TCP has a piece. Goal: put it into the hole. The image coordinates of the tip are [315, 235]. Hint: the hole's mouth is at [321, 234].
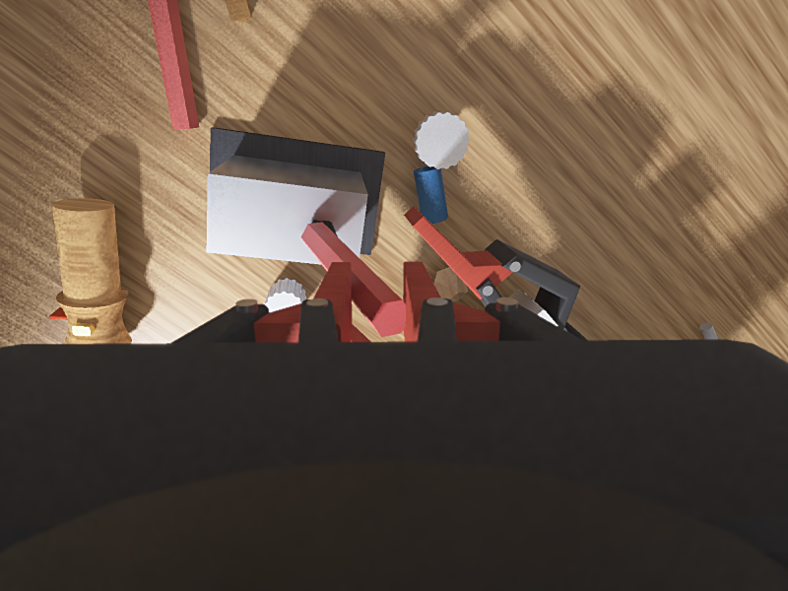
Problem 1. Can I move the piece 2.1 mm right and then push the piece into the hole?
Not yet. Tilt the piece's rear end 18.0 degrees left, pivoting on its tip. Turn it 8.0 degrees clockwise, as seen from its rear end. Then make that move, and guide it straight in.
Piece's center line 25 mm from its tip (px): [335, 257]
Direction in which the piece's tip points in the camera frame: [-0.40, -0.40, 0.82]
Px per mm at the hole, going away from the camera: 2.4
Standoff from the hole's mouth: 3.0 mm
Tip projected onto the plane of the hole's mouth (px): [315, 233]
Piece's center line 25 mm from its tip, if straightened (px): [313, 255]
